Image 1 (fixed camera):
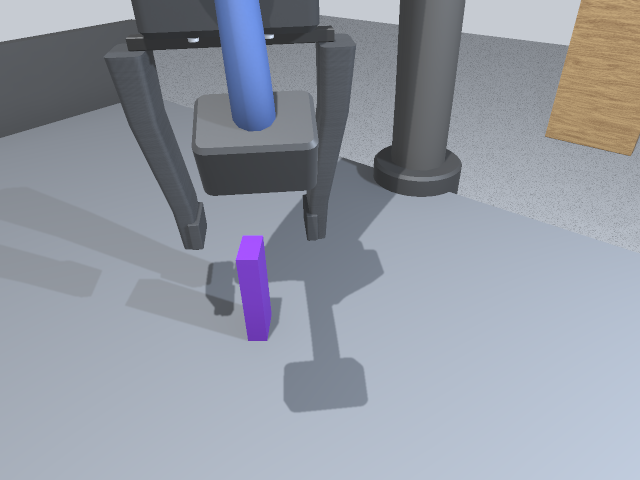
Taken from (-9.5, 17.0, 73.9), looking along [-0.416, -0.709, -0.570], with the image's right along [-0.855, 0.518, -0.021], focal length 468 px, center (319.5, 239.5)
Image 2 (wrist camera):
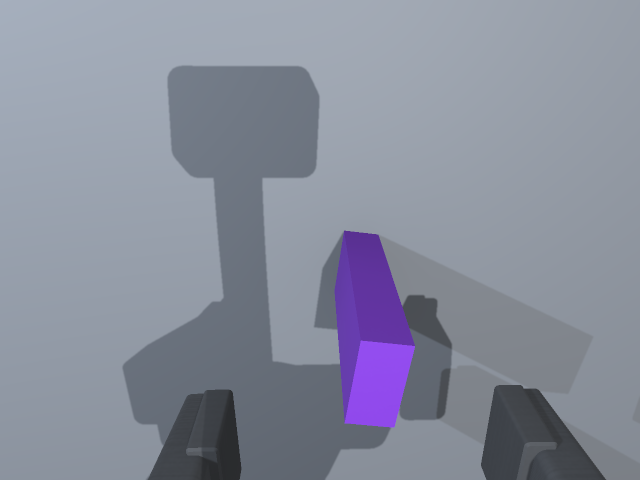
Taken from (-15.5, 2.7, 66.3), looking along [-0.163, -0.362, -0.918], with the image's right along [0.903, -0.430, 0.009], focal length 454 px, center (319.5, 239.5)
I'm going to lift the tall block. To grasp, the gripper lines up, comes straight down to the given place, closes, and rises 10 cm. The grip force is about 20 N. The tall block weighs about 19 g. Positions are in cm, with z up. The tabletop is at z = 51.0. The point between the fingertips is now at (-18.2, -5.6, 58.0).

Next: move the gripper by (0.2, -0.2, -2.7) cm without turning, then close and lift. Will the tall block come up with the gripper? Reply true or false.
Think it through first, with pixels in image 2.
Open fingertips: (260, 362) and (463, 359)
Their height above the table: 4.2 cm
Way in: clear.
The fingers overlap it by 2.4 cm from their tips.
Width at the pads: 1.4 cm
Once gripped, the pads press on it head-on.
Weight: about 19 g
Center of mass: (364, 311), 0.8 cm horizontally from the middle of where it's gripped
The pads can hold that.
Answer: true

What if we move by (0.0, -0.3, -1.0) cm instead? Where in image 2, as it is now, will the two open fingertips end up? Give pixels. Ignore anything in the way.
(248, 408) and (476, 404)

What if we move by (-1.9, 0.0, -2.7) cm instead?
(198, 381) and (397, 378)

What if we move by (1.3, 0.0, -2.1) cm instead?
(288, 357) and (503, 354)

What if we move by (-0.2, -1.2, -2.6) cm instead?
(264, 392) and (463, 388)

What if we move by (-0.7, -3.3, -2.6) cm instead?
(281, 443) and (467, 440)

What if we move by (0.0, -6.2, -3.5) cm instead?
(336, 470) and (504, 467)
